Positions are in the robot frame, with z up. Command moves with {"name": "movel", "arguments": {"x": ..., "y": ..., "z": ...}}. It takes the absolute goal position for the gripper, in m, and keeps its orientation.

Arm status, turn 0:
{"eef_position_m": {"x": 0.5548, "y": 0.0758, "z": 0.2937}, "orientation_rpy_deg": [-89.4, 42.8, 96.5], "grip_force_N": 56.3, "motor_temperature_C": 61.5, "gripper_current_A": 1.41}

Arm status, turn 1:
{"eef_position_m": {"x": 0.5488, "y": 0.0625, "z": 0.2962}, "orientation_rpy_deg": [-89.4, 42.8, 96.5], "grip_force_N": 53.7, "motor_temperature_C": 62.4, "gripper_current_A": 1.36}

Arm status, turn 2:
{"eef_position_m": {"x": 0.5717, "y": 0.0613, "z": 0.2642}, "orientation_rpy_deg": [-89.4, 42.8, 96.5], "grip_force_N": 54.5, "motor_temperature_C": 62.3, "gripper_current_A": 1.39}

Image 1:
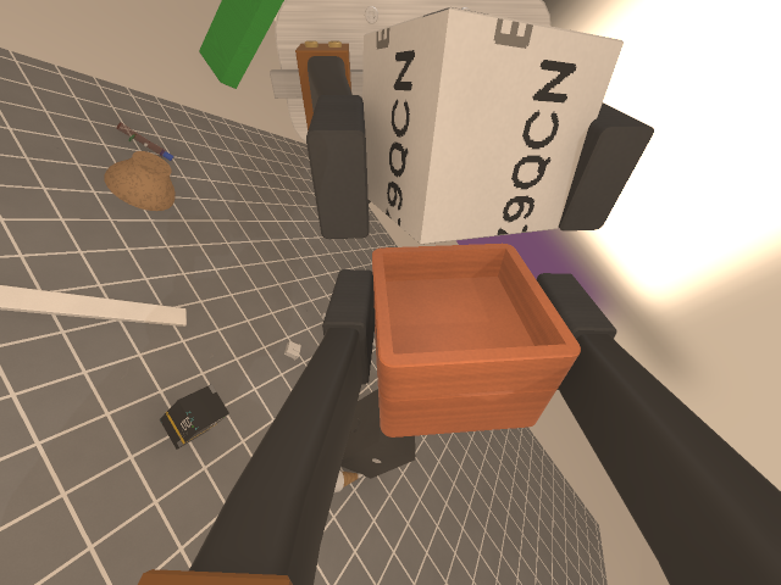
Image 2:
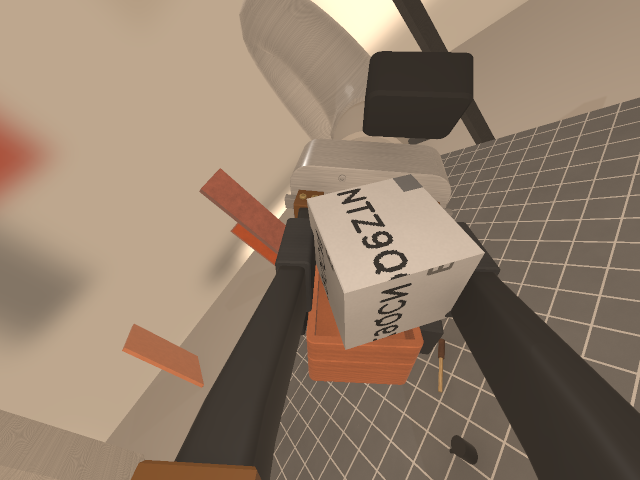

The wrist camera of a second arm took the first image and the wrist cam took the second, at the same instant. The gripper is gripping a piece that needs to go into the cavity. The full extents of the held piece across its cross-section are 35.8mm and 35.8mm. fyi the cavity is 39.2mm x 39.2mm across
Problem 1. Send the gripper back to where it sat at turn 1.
{"name": "movel", "arguments": {"x": 0.5488, "y": 0.0625, "z": 0.2962}}

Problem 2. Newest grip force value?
54.5 N

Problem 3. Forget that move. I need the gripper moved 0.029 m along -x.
{"name": "movel", "arguments": {"x": 0.5427, "y": 0.0613, "z": 0.2642}}
